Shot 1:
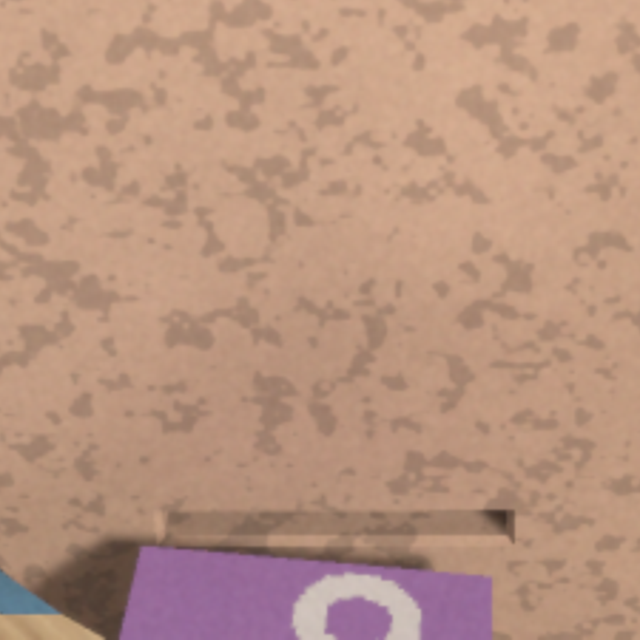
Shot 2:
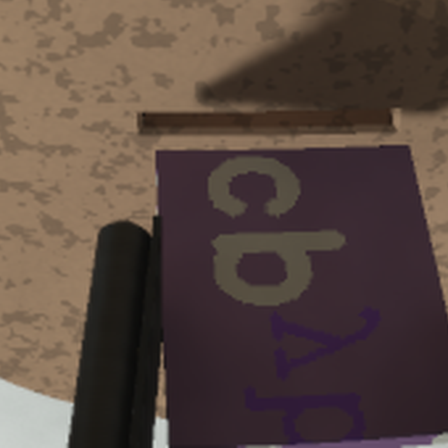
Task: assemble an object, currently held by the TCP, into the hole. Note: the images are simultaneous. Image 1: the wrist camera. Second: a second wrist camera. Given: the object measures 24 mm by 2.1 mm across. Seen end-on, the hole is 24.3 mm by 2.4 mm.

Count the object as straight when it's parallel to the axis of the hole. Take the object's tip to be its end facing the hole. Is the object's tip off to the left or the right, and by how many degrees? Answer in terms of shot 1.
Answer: The right, 3°

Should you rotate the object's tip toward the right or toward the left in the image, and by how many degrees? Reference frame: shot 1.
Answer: Toward the left, 3°

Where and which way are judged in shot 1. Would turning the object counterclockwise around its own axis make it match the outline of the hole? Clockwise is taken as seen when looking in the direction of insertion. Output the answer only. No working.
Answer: Yes

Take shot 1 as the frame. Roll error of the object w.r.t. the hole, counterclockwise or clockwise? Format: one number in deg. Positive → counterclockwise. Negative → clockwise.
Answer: -3

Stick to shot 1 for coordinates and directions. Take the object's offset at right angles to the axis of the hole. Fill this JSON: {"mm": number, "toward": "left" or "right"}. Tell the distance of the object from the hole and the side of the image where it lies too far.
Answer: {"mm": 1.2, "toward": "left"}

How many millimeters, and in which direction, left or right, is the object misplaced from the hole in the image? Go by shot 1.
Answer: 1.2 mm, left

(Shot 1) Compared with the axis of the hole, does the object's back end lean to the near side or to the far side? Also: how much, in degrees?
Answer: 0 degrees

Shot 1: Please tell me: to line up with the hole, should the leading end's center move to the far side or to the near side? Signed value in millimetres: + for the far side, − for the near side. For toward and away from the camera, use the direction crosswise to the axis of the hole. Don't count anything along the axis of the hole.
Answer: 0.1
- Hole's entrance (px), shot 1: (333, 528)
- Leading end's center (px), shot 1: (315, 569)
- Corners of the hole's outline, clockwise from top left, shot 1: (161, 516), (507, 516), (507, 541), (164, 541)
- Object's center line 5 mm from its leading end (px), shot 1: (308, 628)
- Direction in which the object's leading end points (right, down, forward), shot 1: [0.11, -0.47, 0.88]
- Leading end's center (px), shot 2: (282, 154)
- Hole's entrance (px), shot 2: (269, 123)
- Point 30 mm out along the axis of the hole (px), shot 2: (280, 386)
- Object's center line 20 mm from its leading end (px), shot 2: (306, 327)
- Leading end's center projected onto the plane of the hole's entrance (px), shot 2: (281, 124)
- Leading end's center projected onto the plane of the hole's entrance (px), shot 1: (317, 526)
